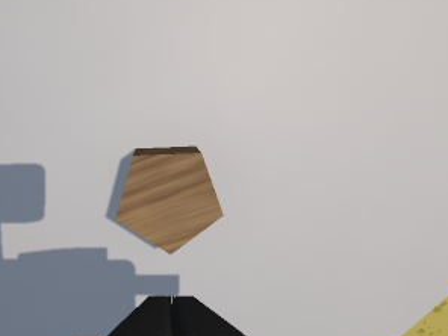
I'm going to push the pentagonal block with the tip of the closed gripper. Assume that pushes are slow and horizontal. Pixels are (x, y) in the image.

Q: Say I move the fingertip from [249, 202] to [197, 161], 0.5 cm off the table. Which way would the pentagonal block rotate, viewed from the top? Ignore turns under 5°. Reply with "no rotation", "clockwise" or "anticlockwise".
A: anticlockwise
